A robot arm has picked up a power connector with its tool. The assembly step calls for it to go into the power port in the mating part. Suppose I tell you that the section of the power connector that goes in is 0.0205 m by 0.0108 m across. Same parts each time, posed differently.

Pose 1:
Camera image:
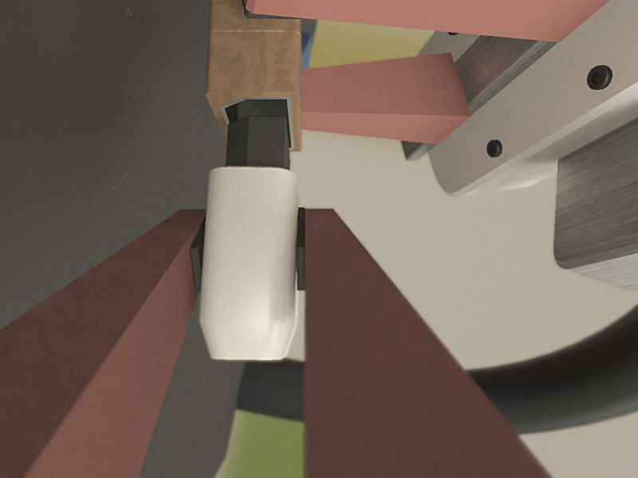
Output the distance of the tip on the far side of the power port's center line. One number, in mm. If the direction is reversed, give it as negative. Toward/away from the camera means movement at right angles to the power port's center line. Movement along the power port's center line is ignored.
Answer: 2
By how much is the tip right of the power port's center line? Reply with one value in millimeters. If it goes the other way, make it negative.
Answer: 0
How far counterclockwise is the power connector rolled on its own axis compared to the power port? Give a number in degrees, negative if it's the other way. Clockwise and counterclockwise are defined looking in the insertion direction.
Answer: 0.3
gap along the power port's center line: 2 mm

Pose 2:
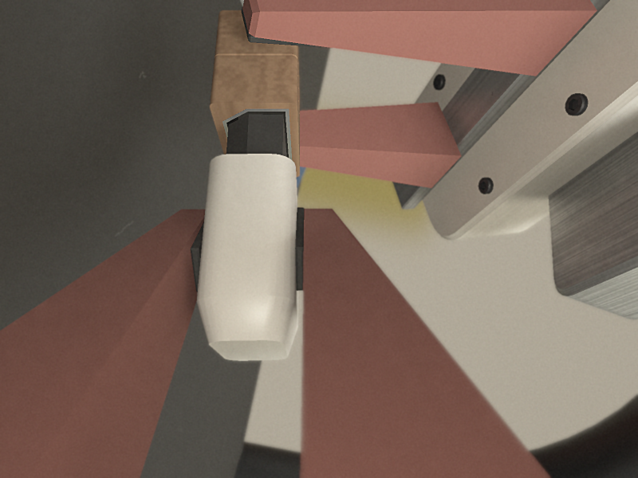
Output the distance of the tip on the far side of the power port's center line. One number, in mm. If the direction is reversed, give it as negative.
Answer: 0
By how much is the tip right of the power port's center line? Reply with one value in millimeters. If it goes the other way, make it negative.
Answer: 0
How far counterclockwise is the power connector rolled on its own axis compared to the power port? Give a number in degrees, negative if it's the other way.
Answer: 0.0
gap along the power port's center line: 0 mm

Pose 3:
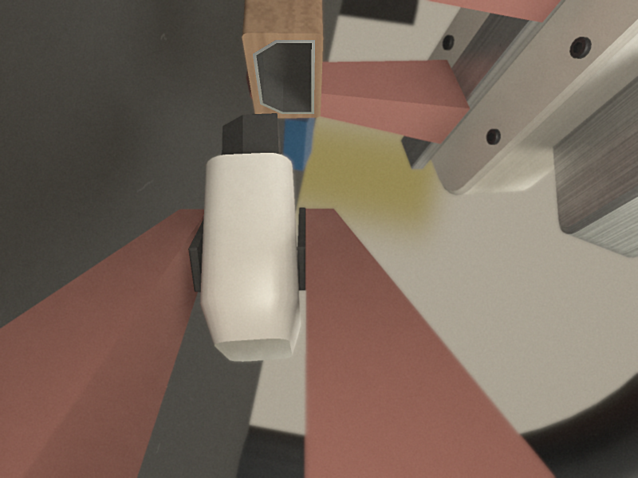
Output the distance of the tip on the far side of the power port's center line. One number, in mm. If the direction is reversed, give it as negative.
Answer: 1
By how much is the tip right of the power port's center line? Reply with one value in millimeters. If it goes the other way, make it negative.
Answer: -6
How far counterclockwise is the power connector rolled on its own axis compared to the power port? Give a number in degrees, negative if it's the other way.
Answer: 0.0
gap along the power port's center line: 17 mm

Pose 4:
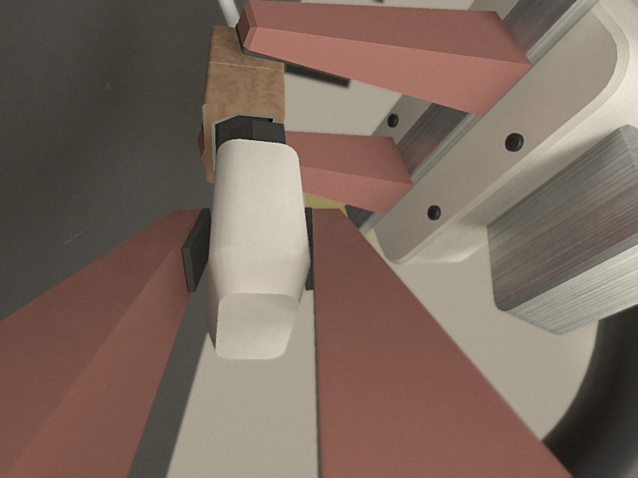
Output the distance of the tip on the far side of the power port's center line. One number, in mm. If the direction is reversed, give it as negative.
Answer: 0
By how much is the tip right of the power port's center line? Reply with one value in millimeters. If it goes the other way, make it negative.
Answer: 2
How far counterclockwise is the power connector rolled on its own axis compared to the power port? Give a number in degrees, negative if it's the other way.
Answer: -2.3
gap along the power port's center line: 2 mm

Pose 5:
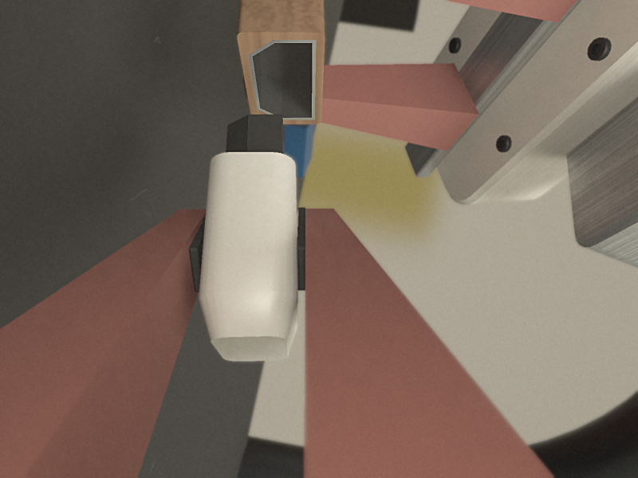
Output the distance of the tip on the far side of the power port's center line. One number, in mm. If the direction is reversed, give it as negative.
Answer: 7
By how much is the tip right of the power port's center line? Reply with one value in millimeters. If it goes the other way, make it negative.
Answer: -5
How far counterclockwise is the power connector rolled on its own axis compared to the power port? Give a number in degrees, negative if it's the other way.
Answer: -1.9
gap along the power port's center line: 11 mm

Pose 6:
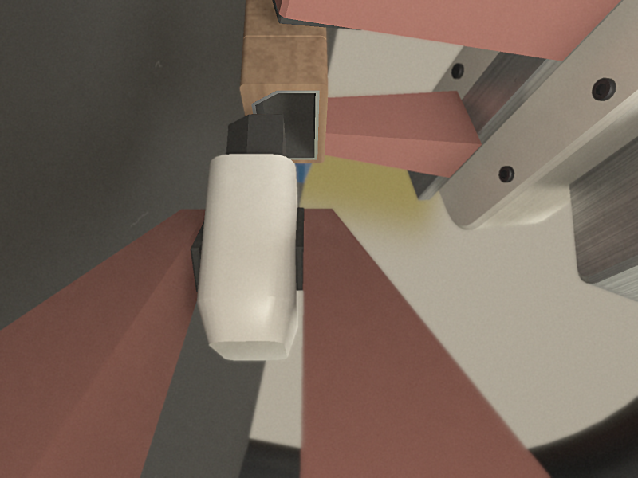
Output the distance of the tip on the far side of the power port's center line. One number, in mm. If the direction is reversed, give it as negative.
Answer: 3
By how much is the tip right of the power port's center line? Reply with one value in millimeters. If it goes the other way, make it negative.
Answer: -5
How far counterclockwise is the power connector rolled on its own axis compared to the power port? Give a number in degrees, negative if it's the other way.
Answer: 0.0
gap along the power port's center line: 3 mm

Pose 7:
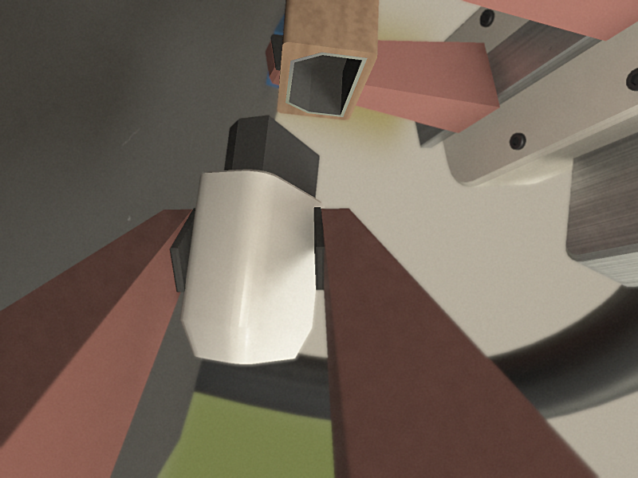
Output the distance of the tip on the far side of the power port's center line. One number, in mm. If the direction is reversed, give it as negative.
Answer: 4
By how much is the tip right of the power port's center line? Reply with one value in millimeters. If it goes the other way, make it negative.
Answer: -9
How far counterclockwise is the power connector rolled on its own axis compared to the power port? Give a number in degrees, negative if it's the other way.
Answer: 32.9
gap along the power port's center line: 10 mm

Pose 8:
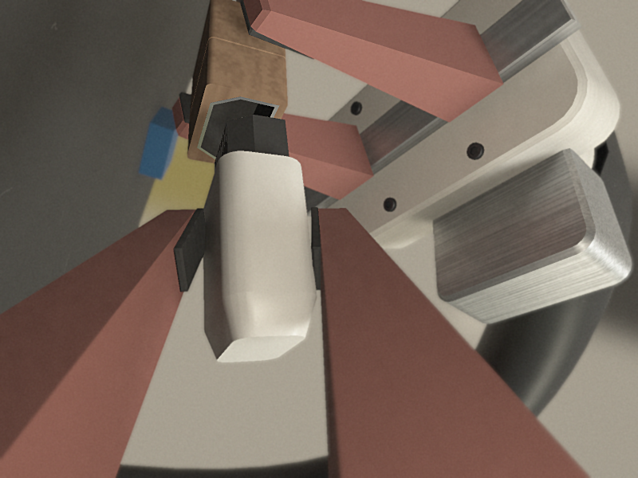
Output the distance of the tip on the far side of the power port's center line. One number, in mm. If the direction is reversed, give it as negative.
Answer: -1
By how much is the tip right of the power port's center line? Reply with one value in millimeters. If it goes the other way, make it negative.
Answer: 3
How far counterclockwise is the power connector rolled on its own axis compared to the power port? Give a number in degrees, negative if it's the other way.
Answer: 1.9
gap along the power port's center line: 4 mm
